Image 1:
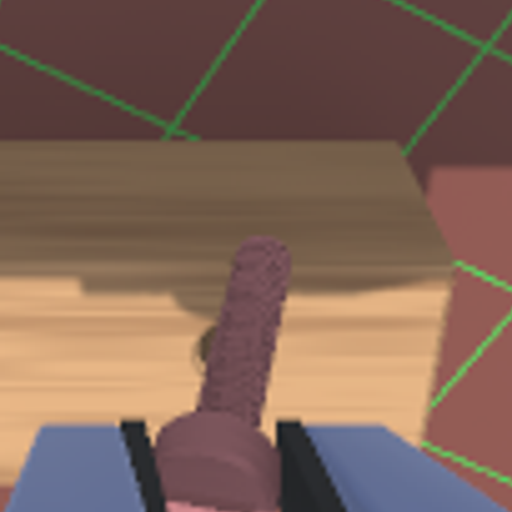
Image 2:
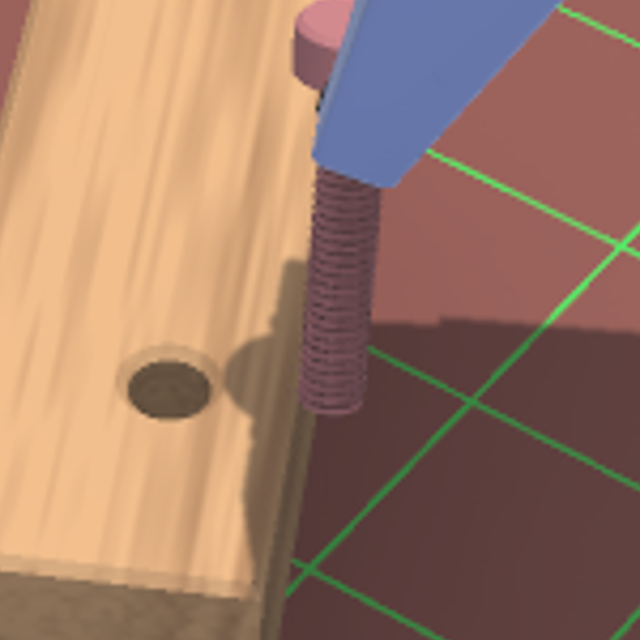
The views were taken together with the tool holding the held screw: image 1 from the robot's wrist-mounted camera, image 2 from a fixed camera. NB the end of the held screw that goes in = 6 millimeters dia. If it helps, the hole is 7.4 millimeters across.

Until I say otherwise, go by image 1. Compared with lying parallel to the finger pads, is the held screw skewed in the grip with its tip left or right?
right

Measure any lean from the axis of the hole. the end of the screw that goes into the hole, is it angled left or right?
right

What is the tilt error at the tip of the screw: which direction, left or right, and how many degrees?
Right, 16.3°

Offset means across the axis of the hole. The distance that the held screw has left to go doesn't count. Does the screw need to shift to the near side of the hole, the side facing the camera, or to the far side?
far

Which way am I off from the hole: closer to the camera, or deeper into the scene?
Closer to the camera.
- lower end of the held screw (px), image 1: [264, 257]
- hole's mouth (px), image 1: [232, 353]
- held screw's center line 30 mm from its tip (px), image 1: [219, 452]
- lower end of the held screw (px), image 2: [330, 400]
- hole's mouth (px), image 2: [169, 382]
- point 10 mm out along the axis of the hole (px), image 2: [172, 299]
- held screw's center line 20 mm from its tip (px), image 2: [348, 193]
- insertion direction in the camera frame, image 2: [-0.07, 0.74, 0.66]
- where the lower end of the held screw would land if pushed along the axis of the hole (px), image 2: [329, 415]
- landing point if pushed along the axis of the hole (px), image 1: [261, 247]
